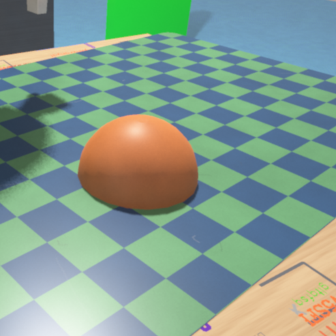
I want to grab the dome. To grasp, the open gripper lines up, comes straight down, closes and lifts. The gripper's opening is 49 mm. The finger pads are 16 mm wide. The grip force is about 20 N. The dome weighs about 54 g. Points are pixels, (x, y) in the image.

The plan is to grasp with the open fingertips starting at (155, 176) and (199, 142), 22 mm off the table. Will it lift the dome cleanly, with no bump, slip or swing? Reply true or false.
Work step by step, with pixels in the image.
Way in: clear.
The fingers overlap it by 8 mm from their tips.
They meet a corner or a slope.
That's too steep for friction to hold.
Answer: false
